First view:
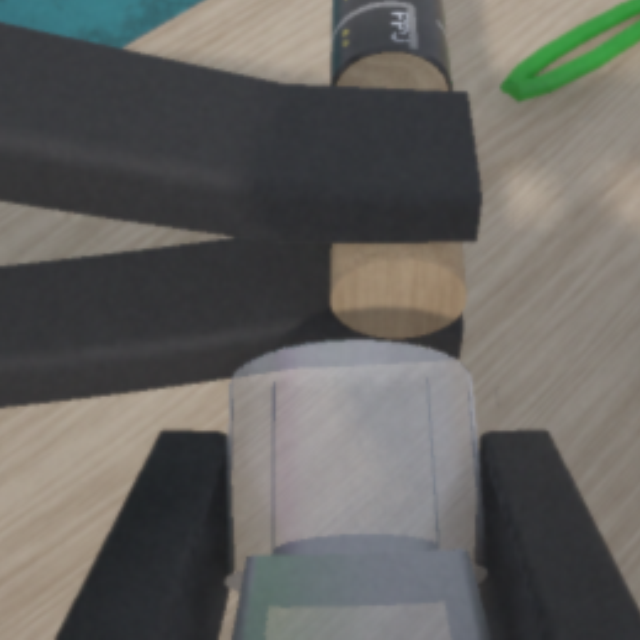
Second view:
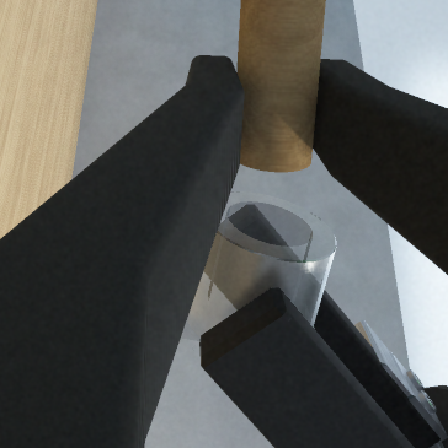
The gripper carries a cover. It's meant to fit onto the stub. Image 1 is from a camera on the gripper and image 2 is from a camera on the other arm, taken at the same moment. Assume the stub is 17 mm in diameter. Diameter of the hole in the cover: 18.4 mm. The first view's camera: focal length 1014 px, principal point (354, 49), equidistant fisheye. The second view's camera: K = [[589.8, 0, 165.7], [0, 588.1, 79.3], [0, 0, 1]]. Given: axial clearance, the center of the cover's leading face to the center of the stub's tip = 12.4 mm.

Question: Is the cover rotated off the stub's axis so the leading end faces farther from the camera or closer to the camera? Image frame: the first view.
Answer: closer
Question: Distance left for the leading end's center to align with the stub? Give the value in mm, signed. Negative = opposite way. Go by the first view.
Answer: -6
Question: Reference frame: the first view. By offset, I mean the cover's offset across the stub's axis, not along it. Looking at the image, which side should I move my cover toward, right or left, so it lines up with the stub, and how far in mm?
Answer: Right, 6 mm
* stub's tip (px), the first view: (399, 301)
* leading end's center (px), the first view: (350, 388)
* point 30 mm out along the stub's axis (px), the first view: (406, 522)
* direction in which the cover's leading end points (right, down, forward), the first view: [-0.03, -0.76, 0.65]
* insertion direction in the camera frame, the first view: [0.00, -0.65, 0.76]
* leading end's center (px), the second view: (269, 222)
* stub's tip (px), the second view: (271, 157)
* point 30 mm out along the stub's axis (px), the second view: (262, 281)
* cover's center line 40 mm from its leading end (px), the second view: (229, 377)
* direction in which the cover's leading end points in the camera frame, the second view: [0.18, -0.95, -0.25]
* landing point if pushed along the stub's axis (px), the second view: (273, 167)
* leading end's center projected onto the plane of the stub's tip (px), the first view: (350, 303)
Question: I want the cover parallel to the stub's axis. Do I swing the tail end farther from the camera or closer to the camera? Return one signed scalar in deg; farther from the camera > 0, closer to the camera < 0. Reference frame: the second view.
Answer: 0
